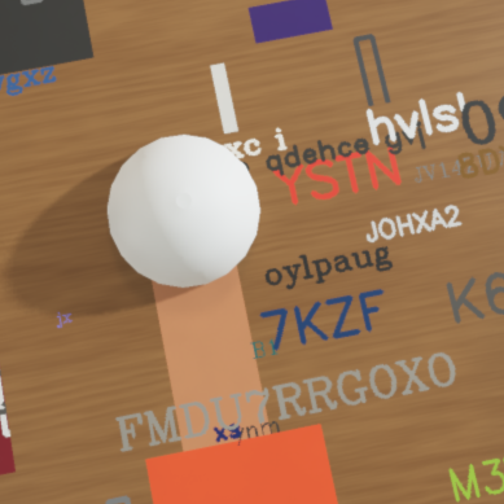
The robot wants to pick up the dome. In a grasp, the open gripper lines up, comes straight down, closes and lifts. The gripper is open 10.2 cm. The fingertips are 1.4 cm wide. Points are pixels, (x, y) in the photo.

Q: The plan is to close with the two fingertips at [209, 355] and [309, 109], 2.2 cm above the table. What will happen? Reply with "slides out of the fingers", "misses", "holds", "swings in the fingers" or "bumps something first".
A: misses
